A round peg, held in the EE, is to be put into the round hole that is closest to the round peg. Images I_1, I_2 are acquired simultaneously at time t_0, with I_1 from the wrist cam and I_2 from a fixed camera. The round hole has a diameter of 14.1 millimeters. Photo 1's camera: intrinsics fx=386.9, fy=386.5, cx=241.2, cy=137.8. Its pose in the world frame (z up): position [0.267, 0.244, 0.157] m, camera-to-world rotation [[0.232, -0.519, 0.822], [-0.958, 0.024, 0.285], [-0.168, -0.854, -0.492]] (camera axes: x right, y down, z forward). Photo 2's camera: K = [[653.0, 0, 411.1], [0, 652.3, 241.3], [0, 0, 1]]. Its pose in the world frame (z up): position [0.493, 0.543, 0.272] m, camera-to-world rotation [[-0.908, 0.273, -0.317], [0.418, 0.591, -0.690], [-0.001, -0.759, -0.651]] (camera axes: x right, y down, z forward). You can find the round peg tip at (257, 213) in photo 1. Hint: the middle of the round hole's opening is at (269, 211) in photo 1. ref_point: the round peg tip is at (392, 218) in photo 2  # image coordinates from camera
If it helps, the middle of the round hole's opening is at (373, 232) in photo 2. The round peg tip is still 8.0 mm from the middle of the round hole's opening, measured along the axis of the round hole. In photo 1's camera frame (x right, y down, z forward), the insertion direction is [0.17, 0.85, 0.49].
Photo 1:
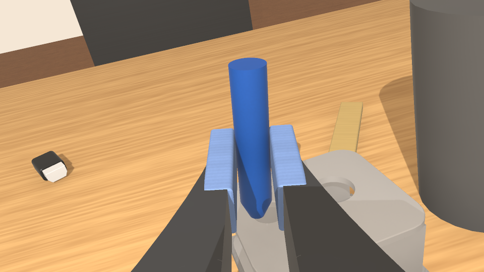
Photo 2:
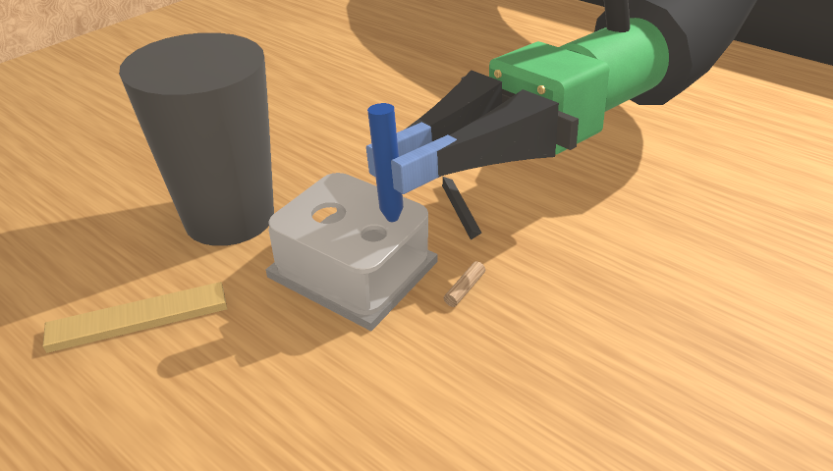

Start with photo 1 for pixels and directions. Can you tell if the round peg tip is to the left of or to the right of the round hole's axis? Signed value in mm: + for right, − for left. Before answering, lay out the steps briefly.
Bottom at (257, 213), round hole at (269, 211)
Gap along the axis ≈ 8.0 mm
Pushed straight in, it lands at (259, 227)
Its miss has a component of 12.2 px left
Scale that way ≈ 2.28 px/mm
Offset = 12.2 / 2.28 = 5.4 mm
=> -5.4
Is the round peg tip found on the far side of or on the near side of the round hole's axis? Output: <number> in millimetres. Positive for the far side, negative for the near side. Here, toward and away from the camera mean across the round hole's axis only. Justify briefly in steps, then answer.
Photo 1: bottom at (257, 213), round hole at (269, 211)
Photo 2: bottom at (392, 218), round hole at (373, 232)
Let g be the gap along the axis, d the offset away from photo 1's camera, and s the offset to the right in photo 1
s ≈ -5.4 mm
In photo 1 it looks -0.1 mm out along the axis: 0.76 g + 0.65 d + 0.01 s = -0.1
In photo 2 it looks 7.1 mm out along the axis: 0.77 g - 0.4 d + 0.5 s = 7.1
Solving: g = 7.9 mm, d = -9.3 mm
=> -9.3
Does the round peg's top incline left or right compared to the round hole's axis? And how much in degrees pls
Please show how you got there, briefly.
Bottom at (257, 213)
50 mm back along its center line: (250, 104)
If it were straight, that would be at (236, 107)
The difference has a component of 14.1 px right
At about 2.82 px/mm, that's 14.1 / 2.82 = 5.0 mm
Its top leans asin(5.0 / 50) = 6° that way, so its bottom points left
=> 6° right
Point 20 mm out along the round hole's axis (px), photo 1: (262, 175)
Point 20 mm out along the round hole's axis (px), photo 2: (372, 203)
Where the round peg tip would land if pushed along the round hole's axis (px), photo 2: (393, 230)
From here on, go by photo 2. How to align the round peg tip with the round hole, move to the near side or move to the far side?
Near side
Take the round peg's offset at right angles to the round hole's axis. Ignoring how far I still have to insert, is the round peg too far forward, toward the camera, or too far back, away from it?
It's too far back.
